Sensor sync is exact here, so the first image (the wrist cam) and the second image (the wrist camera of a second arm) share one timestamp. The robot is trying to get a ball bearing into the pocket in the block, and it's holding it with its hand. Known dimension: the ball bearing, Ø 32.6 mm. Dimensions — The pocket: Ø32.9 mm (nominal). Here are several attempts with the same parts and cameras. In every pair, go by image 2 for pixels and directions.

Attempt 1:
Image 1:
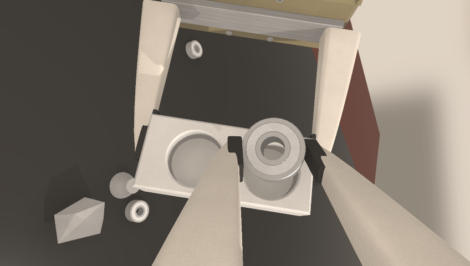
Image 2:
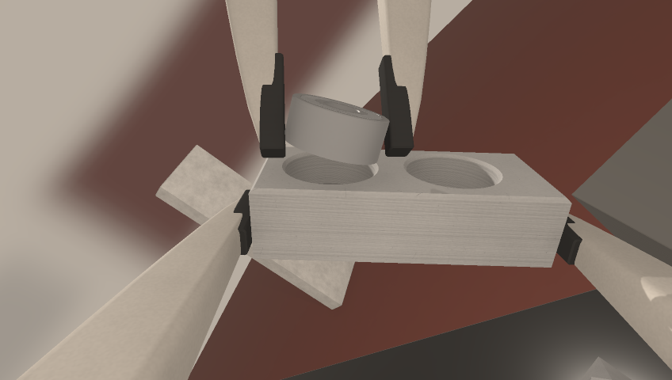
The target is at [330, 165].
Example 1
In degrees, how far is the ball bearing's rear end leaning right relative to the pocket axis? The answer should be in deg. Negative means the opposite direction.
+13

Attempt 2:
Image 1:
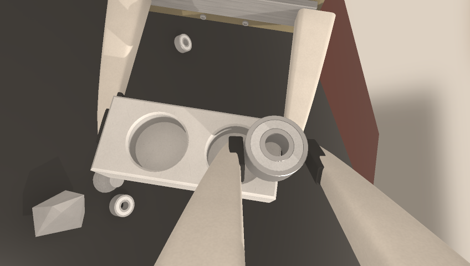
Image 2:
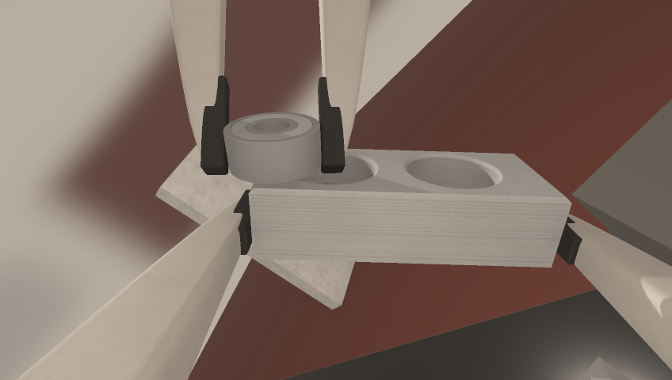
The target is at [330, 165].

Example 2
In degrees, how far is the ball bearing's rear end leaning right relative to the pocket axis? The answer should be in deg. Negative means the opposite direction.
-3

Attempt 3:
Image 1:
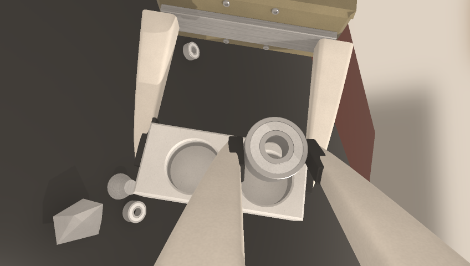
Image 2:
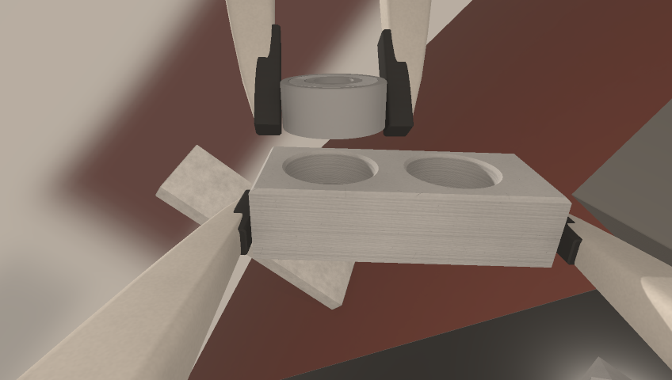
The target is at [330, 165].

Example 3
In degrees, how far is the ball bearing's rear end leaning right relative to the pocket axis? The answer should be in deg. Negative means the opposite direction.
-2

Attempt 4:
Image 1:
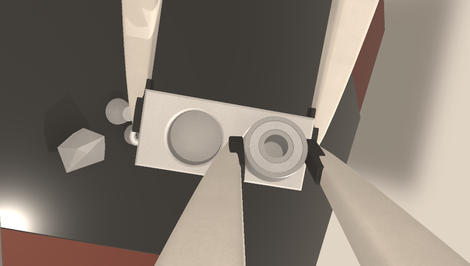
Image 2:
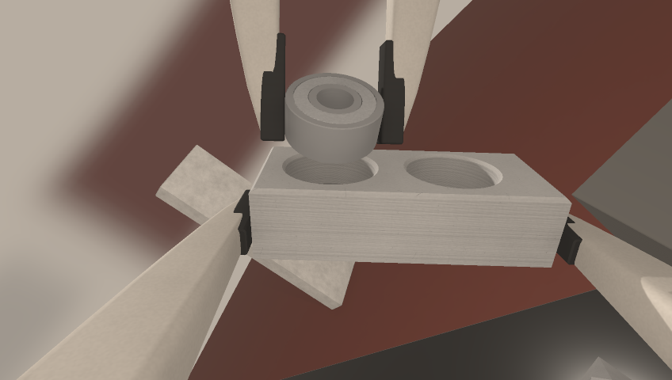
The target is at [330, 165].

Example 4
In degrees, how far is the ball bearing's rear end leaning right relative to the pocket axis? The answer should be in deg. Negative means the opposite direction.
+4

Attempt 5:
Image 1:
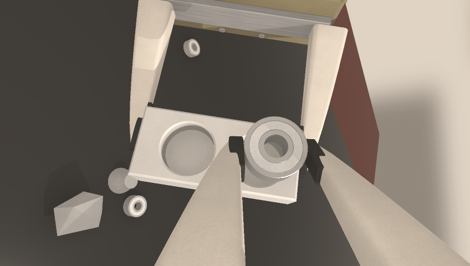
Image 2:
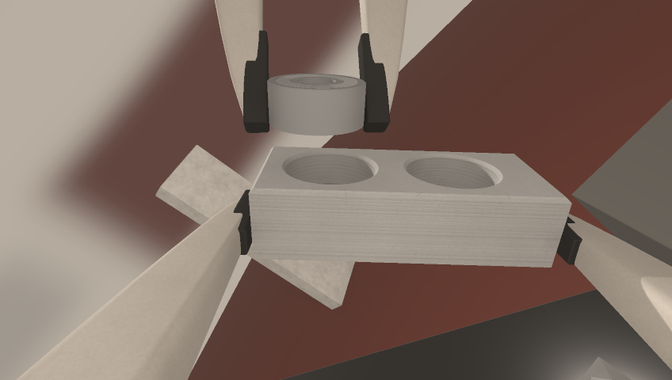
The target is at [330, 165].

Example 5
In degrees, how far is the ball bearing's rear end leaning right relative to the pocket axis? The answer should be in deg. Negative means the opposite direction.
0
